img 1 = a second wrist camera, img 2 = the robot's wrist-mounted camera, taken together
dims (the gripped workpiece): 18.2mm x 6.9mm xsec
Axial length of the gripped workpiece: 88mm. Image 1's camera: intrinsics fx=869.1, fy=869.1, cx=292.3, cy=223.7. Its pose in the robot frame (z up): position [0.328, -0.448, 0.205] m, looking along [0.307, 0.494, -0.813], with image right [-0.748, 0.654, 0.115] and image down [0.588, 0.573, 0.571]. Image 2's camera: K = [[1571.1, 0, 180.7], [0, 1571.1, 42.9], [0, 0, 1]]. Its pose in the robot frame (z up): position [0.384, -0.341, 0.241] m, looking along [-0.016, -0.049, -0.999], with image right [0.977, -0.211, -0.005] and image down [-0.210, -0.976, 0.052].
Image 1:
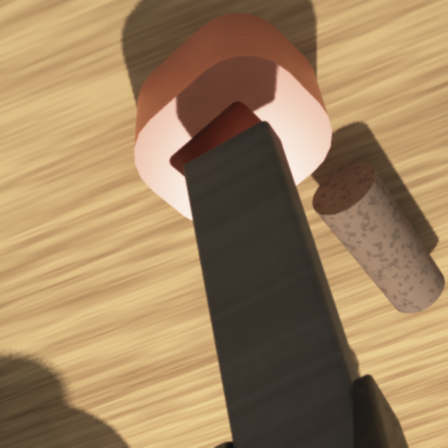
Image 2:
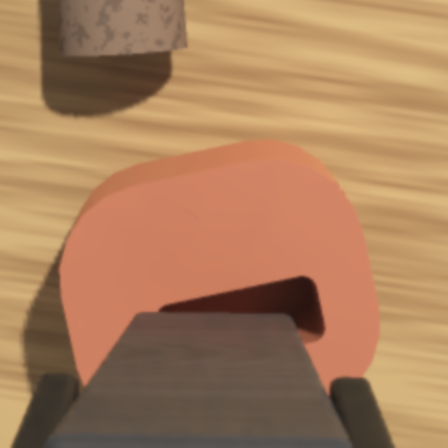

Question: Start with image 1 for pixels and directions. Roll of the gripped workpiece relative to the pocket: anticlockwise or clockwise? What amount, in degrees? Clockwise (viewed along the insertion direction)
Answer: Clockwise, 13°

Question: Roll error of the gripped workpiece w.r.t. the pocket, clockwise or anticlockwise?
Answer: Clockwise
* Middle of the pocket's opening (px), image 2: (240, 323)

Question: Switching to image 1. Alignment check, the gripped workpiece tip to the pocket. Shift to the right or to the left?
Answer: Left

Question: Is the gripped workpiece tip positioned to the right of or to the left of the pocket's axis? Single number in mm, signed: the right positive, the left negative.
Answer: 3
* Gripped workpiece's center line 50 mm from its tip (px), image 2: (206, 405)
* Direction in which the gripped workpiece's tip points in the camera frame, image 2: [0.03, 0.09, 1.00]

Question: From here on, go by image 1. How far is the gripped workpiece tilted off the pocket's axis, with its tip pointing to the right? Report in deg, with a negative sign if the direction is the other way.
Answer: -5

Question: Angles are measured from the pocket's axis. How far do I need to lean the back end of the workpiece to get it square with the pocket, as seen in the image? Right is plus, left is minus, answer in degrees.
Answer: -5°
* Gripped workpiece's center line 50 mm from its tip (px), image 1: (284, 358)
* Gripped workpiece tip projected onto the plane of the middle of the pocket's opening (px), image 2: (211, 327)

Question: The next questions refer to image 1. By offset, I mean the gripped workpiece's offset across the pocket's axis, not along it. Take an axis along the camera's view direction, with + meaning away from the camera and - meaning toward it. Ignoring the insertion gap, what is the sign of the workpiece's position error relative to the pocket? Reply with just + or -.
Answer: -

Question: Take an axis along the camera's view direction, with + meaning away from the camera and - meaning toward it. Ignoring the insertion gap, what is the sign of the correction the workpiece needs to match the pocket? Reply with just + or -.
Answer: +
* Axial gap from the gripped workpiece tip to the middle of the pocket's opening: 8 mm
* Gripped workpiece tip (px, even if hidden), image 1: (231, 152)
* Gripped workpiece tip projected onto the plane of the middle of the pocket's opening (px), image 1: (229, 132)
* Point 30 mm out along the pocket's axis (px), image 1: (223, 233)

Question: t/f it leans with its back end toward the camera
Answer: false

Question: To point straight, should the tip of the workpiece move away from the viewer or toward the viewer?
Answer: away
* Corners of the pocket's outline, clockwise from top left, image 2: (152, 307), (314, 272), (328, 339), (167, 373)
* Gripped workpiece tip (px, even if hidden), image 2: (212, 343)
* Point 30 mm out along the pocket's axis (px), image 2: (250, 393)
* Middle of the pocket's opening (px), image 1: (215, 143)
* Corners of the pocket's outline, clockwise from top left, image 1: (165, 161), (238, 97), (266, 124), (194, 185)

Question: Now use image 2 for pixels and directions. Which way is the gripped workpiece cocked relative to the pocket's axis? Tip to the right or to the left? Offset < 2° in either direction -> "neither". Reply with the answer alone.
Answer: neither
